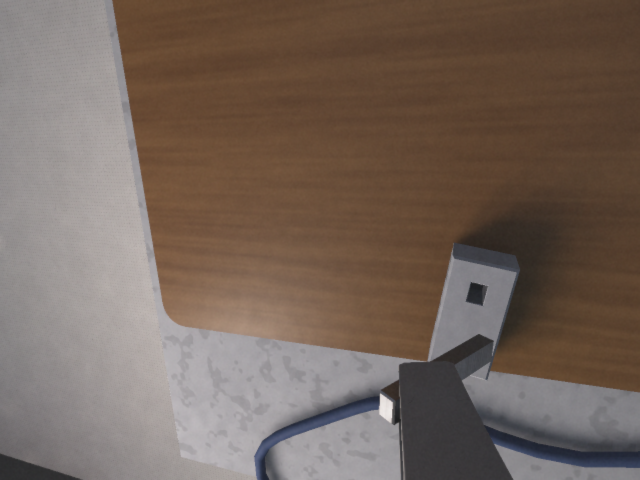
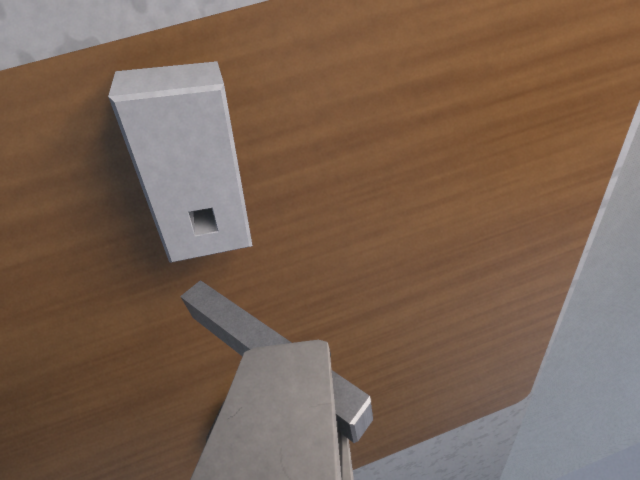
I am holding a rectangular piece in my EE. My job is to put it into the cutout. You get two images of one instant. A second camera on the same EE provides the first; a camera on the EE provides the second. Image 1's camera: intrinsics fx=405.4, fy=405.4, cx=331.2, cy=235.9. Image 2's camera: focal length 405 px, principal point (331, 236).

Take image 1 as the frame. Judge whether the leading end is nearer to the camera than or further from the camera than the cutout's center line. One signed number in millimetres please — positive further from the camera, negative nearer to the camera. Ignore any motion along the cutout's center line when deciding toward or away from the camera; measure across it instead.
5

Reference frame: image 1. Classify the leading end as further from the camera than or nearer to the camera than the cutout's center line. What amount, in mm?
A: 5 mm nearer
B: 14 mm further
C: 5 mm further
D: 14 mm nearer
C
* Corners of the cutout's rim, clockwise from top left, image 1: (471, 282), (488, 286), (482, 305), (466, 301)
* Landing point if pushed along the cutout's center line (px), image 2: (189, 213)
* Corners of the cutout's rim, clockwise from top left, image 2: (188, 212), (212, 208), (217, 231), (195, 235)
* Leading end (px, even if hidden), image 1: (485, 346)
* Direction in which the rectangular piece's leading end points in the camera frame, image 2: [-0.77, -0.35, 0.53]
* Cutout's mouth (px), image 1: (477, 293)
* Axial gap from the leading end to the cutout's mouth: 34 mm
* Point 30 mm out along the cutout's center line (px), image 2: (211, 294)
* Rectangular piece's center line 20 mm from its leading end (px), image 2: (252, 340)

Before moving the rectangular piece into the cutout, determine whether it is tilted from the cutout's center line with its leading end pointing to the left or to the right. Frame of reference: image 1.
Right

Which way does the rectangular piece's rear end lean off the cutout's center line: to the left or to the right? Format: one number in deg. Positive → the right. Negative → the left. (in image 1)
-33
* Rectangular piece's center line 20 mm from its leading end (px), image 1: (449, 369)
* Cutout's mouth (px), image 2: (203, 222)
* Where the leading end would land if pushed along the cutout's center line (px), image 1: (482, 304)

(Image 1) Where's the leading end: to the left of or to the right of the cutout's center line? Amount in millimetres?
2 mm right

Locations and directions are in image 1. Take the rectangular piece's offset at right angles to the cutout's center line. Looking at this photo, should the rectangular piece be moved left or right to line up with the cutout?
It should be moved left.
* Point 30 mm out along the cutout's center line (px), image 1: (478, 328)

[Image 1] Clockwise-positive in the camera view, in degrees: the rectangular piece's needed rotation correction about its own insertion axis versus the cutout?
7°

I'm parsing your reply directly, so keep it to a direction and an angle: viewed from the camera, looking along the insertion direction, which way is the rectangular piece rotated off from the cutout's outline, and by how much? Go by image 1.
counterclockwise 7°
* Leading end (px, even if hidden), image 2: (195, 298)

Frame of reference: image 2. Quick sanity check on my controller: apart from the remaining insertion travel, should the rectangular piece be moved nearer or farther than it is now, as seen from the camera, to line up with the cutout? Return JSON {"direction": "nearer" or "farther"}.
{"direction": "farther"}
